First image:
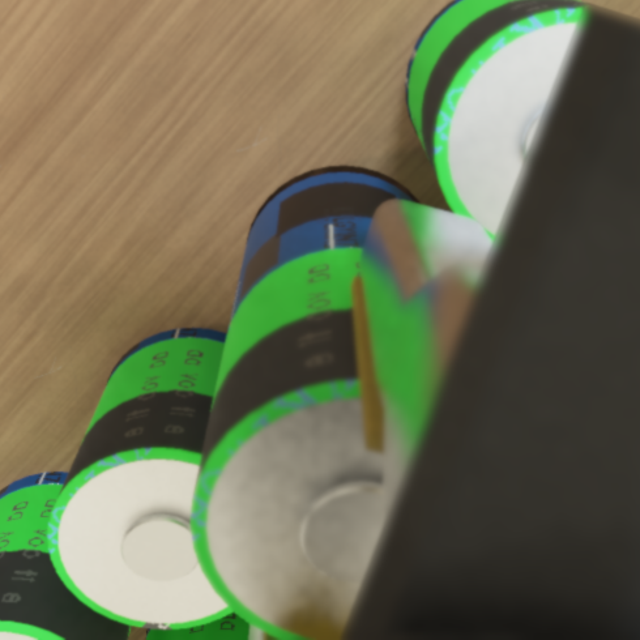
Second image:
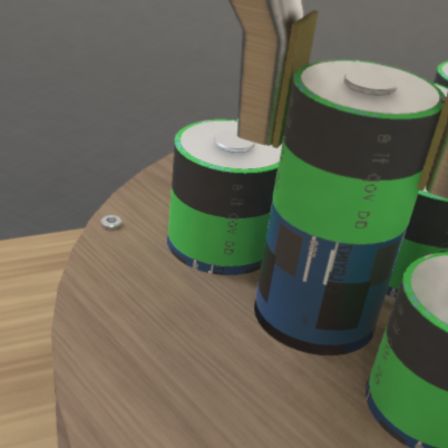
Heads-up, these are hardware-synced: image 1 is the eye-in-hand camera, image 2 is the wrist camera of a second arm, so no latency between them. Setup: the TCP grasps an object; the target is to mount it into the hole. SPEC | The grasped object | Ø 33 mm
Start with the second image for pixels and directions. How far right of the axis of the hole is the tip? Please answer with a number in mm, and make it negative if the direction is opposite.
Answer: 0
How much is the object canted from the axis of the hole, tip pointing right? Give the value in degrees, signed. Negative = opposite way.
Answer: 0
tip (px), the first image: (341, 263)
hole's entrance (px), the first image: (341, 256)
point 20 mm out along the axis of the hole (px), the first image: (345, 311)
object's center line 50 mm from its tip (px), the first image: (354, 454)
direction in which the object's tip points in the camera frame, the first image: [-0.04, -0.31, 0.95]
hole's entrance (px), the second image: (314, 314)
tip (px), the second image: (316, 305)
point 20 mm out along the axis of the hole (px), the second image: (329, 253)
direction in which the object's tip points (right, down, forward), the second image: [-0.08, 0.79, 0.61]
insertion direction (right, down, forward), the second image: [-0.08, 0.79, 0.61]
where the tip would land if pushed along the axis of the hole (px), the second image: (314, 314)
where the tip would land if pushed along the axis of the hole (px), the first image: (341, 255)
